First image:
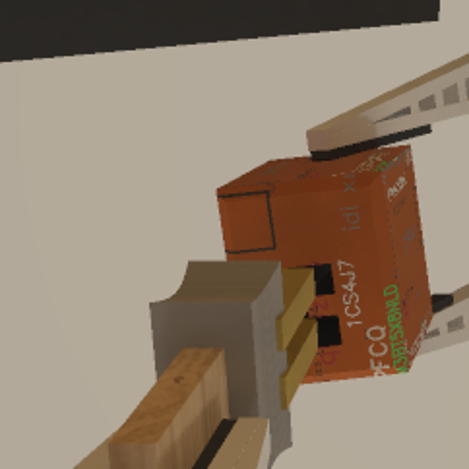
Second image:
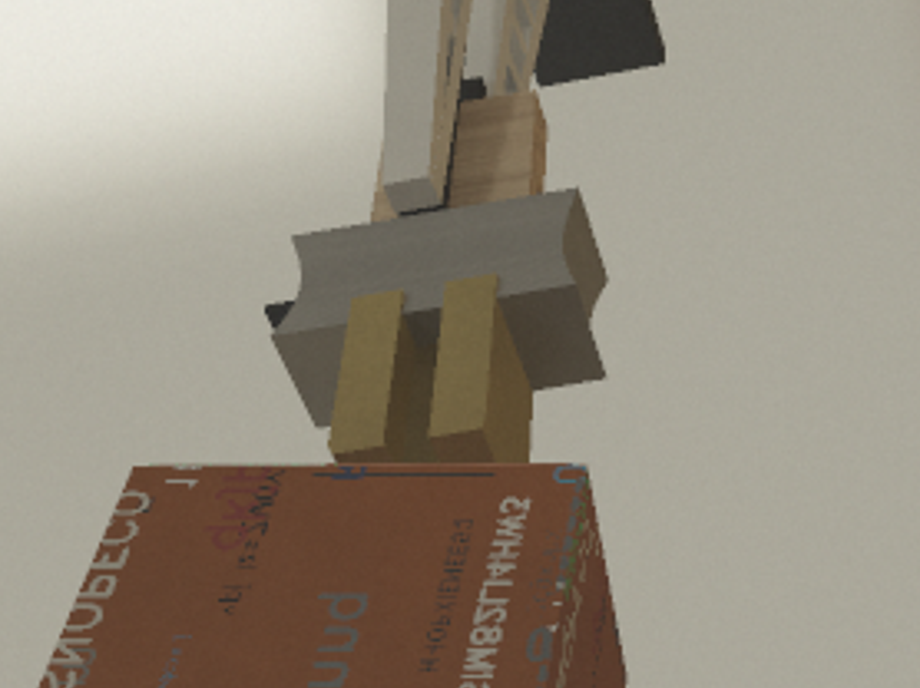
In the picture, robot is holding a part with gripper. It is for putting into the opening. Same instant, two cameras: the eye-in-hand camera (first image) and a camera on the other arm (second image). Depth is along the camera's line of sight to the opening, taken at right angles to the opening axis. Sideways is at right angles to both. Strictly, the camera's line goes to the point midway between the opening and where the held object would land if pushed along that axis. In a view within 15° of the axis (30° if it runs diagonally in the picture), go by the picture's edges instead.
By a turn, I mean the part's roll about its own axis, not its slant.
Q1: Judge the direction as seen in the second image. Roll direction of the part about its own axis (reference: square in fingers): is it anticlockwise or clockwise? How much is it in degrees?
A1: Clockwise, 2°
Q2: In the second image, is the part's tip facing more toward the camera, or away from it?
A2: Toward
